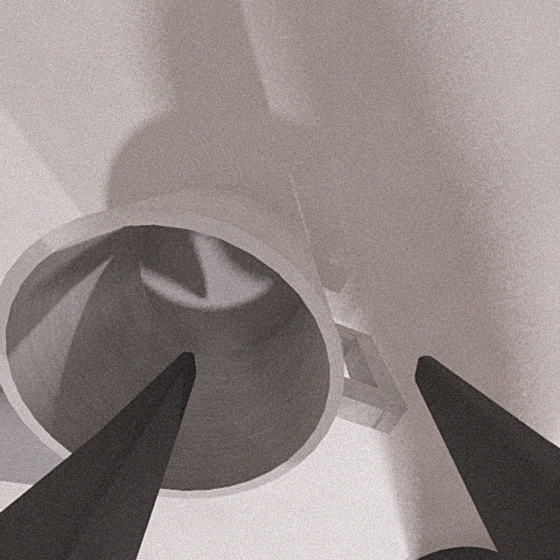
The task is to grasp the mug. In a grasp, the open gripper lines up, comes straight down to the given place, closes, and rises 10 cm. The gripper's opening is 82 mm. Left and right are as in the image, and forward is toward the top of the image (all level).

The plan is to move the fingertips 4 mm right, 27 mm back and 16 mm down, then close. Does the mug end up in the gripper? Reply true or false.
false

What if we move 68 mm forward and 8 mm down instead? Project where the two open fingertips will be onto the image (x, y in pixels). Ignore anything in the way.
[180, 167] and [440, 171]
